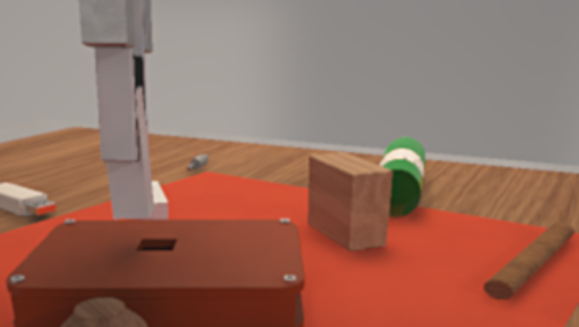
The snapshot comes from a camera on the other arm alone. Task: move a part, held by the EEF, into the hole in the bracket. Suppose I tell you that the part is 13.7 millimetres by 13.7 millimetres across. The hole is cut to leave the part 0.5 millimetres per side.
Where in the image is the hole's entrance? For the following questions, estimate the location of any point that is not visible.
x=157, y=244
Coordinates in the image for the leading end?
x=134, y=213
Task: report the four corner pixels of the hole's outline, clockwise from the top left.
x=142, y=238, x=177, y=238, x=173, y=250, x=135, y=250
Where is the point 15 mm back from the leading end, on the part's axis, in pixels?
x=130, y=175
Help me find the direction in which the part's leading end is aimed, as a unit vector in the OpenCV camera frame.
[0.04, 0.91, 0.42]
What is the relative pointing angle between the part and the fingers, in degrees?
6°
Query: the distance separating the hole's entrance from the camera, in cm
26.5 cm
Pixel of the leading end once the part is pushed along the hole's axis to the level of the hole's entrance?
x=137, y=244
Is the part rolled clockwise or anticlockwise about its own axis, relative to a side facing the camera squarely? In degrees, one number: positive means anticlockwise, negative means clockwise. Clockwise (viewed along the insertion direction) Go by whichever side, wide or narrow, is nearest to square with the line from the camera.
-12
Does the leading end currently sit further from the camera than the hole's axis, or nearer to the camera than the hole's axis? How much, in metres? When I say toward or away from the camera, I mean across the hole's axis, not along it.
Further, 0.0016 m
